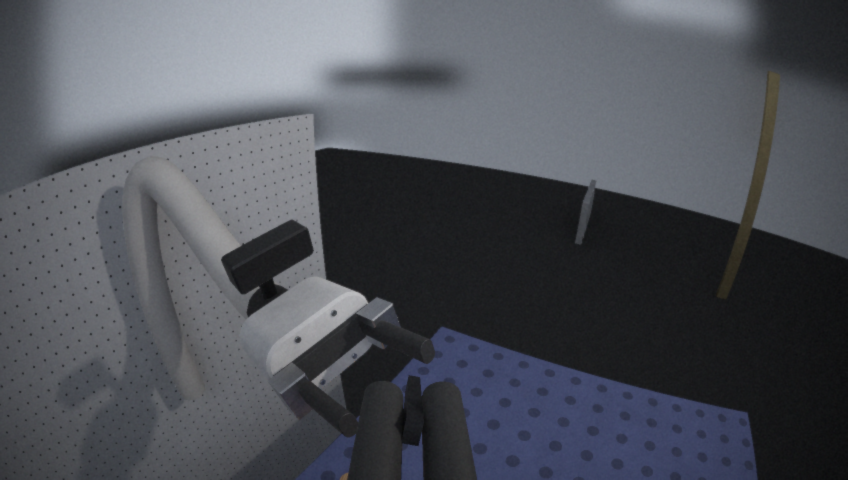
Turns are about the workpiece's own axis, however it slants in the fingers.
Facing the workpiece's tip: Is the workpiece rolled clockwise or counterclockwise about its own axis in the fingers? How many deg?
Counterclockwise, 11 degrees

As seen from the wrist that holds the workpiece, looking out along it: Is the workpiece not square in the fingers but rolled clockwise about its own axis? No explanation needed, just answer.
Yes

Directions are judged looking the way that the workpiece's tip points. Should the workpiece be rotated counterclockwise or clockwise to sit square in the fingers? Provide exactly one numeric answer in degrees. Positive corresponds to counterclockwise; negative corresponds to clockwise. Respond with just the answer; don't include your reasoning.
11

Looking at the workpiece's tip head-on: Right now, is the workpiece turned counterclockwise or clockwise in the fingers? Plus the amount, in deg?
Counterclockwise, 11 degrees
